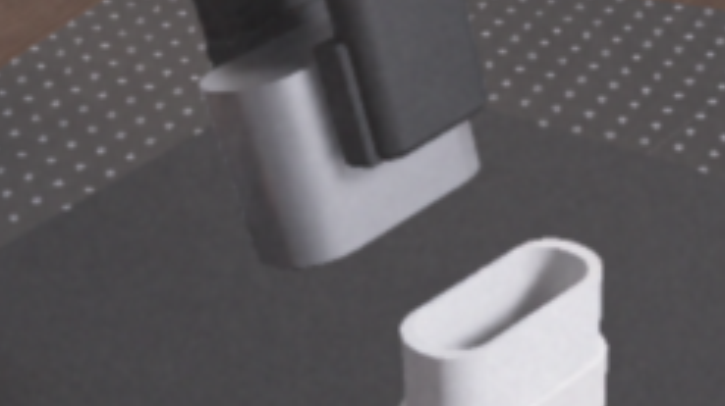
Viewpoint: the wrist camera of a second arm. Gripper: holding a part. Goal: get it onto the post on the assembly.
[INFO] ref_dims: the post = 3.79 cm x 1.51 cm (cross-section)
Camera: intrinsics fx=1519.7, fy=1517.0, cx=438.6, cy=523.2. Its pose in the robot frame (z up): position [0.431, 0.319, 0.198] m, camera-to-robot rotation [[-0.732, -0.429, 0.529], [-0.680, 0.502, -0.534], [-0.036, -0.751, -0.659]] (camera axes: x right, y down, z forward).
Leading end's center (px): (370, 210)
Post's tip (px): (503, 296)
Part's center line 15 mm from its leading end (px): (345, 120)
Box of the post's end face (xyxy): [401, 240, 599, 358]
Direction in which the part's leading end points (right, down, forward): [0.24, 0.81, 0.53]
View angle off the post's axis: 57°
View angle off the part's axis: 70°
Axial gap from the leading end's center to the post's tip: 5.7 mm
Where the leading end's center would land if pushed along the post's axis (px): (373, 241)
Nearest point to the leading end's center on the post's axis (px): (503, 264)

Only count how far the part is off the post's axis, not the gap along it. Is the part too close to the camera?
No.

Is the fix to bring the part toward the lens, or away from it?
Toward the lens, 18.1 mm.

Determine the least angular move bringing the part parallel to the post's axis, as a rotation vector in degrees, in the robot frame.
[2, -14, 0]

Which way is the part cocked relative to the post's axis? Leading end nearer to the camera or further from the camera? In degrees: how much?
9° nearer

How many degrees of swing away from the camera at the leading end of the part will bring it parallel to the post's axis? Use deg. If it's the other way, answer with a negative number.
+9

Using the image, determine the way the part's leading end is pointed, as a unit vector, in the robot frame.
[-0.25, -0.04, -0.97]

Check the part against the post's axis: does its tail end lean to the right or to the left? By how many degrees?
12° left

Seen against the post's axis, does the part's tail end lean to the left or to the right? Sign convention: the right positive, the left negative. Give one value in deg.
-12

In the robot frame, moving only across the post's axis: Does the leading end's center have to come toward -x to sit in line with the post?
Yes

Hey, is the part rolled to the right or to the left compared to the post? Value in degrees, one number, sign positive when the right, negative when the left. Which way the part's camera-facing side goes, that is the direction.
0

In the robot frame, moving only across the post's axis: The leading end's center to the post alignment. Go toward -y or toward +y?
-y

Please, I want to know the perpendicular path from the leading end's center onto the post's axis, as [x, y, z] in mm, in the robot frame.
[-27.1, -1.2, 0.0]
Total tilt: 14°
